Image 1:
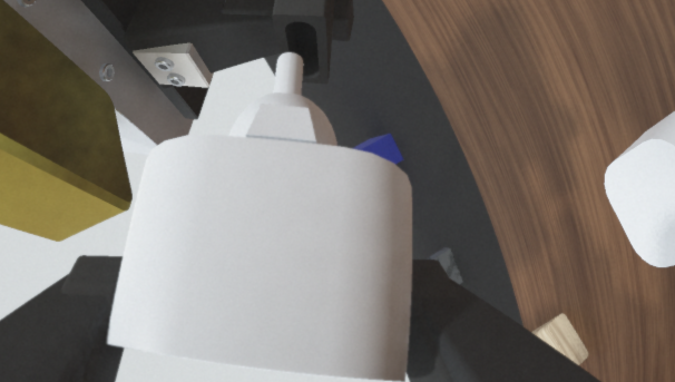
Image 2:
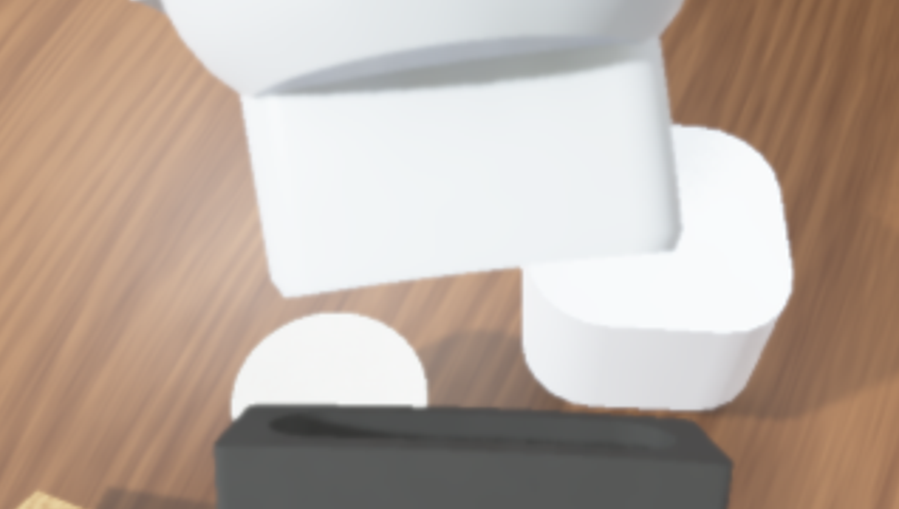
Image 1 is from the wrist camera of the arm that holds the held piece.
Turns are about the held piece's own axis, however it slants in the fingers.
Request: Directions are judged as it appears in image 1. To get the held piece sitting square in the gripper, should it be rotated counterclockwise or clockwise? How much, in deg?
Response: clockwise, 5°
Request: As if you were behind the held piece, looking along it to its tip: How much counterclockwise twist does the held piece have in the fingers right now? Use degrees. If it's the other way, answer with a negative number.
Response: +5
